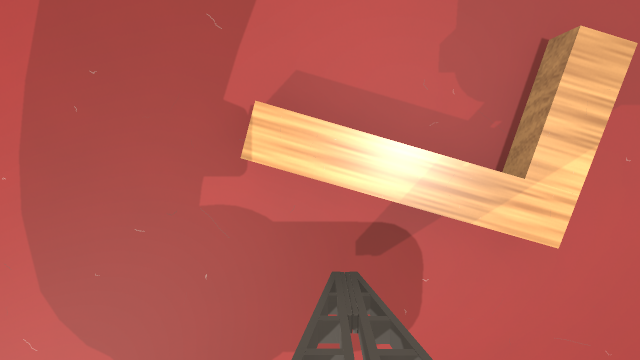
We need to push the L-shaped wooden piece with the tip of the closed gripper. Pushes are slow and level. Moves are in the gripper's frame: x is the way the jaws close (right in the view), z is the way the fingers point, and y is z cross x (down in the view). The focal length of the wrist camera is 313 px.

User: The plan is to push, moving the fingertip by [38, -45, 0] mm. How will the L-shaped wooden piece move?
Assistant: It slides along with almost no turn.
